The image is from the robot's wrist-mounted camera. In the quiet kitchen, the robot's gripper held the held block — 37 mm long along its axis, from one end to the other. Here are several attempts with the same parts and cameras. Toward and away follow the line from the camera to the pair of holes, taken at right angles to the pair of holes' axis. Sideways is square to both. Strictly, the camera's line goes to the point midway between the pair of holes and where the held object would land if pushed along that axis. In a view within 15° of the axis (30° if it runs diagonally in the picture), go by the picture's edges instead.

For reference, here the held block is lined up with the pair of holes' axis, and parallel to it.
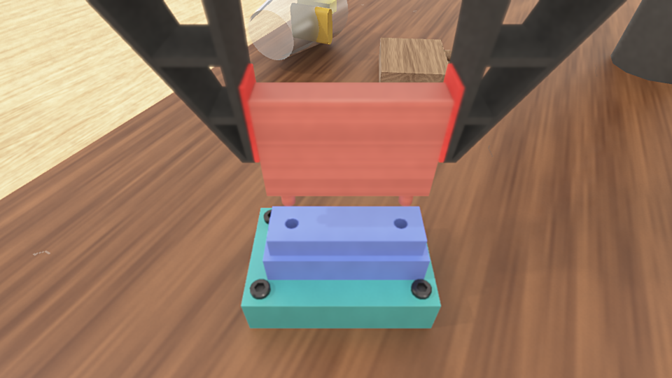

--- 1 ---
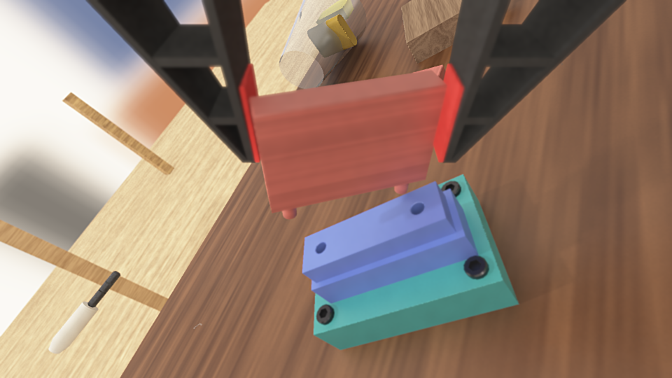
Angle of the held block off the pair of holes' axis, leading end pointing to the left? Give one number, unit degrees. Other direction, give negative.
29

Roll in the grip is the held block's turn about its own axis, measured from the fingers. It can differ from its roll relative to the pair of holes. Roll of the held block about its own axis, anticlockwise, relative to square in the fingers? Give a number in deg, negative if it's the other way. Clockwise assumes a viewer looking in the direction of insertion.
17

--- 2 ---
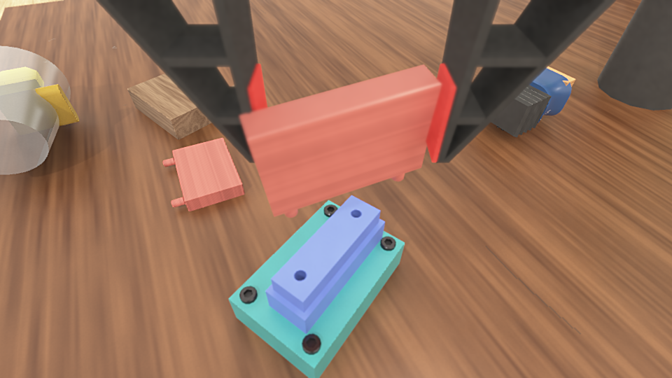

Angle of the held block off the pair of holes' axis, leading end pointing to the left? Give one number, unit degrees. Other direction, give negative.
-3

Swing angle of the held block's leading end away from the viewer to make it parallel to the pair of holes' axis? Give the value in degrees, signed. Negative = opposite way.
-8

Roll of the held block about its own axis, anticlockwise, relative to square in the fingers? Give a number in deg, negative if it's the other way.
21

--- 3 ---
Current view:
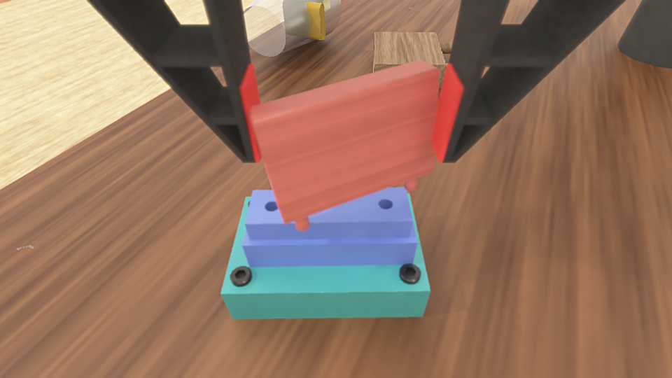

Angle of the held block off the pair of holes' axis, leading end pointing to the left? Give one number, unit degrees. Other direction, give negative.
-6

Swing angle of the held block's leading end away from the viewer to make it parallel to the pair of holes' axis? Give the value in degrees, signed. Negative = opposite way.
5

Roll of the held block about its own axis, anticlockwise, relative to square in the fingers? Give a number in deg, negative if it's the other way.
21

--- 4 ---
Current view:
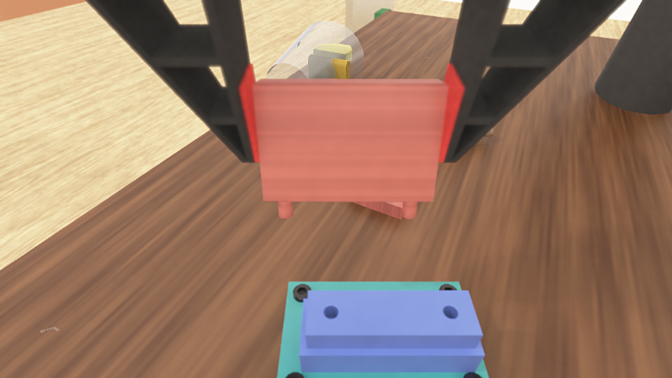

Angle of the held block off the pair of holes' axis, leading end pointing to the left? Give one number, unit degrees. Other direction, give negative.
-2

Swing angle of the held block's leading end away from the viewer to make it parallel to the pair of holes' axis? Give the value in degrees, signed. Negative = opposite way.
15

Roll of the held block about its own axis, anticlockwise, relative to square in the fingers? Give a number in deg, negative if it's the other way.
0

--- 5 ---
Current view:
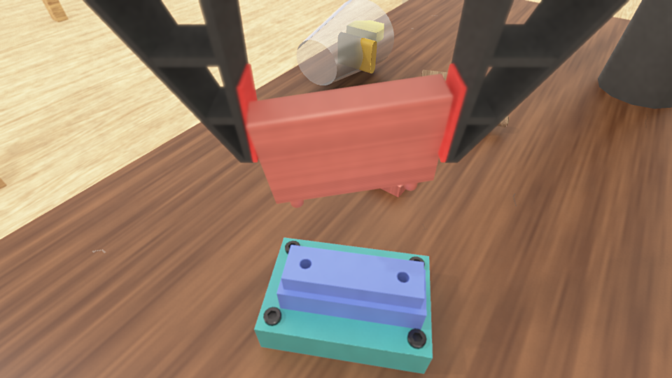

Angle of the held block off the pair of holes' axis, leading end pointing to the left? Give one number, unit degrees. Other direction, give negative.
-4

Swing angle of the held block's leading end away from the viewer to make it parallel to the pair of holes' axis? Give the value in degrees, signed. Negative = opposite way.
-9

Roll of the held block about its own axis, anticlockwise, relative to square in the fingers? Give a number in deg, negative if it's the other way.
7
